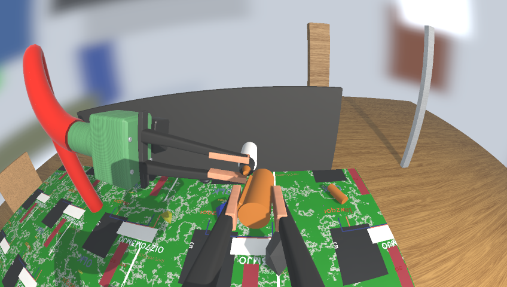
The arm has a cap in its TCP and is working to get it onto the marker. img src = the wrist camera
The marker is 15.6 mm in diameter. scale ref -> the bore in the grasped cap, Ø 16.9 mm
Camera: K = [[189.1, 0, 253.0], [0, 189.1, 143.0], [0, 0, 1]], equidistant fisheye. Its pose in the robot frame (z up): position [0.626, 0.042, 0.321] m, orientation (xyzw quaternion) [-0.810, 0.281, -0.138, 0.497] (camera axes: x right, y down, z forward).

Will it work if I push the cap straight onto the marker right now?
No. Tilt the cap's back end 6.6° right, pivoting on its leading end. Shift the cap 15.4 mm left and 2.3 mm towards the camera. Then slide it straight on.
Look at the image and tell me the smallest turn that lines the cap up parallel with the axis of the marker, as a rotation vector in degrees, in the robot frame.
[2, 1, 6]
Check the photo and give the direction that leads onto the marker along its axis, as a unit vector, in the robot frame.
[0.58, 0.77, -0.25]
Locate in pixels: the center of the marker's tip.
(245, 173)
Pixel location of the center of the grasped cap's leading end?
(262, 178)
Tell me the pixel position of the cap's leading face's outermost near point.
(263, 168)
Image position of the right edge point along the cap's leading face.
(274, 179)
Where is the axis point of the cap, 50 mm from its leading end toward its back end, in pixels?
(255, 210)
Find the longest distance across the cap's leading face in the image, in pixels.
23 px
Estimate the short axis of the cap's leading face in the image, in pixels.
20 px
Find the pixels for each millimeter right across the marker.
1.1
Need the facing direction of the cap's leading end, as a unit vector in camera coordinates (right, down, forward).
[0.14, -0.23, 0.96]
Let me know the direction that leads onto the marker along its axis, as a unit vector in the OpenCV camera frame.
[0.02, -0.24, 0.97]
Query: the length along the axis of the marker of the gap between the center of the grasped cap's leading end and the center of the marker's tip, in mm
5.1 mm
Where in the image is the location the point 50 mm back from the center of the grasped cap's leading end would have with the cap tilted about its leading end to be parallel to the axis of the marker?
(264, 210)
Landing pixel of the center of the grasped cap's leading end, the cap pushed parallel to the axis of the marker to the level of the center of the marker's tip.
(262, 176)
